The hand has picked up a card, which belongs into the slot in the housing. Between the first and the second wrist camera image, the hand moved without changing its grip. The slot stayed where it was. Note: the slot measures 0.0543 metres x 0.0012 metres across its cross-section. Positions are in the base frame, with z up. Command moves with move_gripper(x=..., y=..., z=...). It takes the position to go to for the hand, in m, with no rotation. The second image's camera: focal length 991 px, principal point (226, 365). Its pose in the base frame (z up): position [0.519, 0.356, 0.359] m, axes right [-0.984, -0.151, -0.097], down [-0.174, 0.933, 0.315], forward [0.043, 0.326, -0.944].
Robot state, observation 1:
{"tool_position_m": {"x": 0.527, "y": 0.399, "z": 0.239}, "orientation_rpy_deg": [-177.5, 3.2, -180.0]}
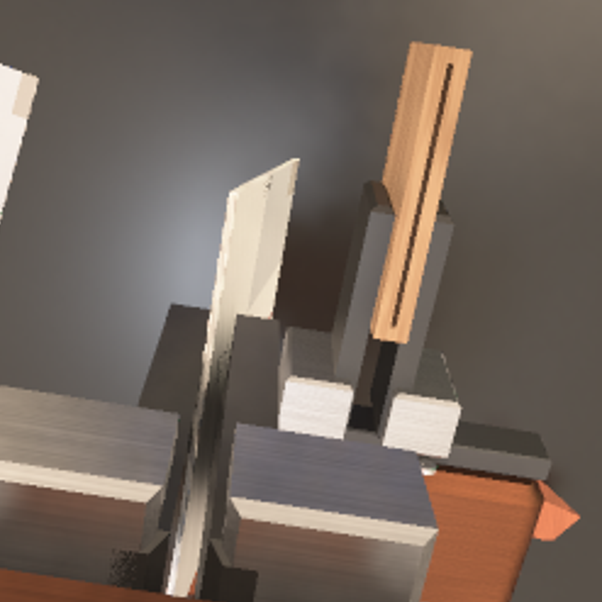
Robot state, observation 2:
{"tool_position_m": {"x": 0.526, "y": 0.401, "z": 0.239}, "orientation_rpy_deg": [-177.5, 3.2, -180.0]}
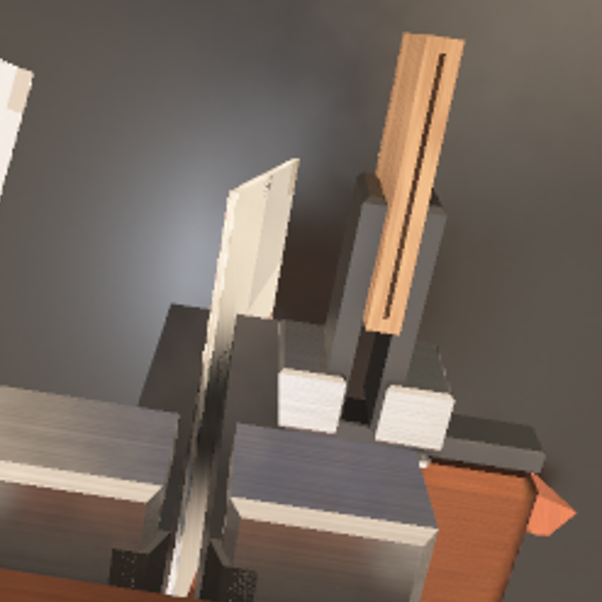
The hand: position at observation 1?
{"x": 0.527, "y": 0.399, "z": 0.239}

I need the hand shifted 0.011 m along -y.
move_gripper(x=0.526, y=0.390, z=0.239)

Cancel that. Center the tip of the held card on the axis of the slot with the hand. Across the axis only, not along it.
move_gripper(x=0.501, y=0.379, z=0.238)
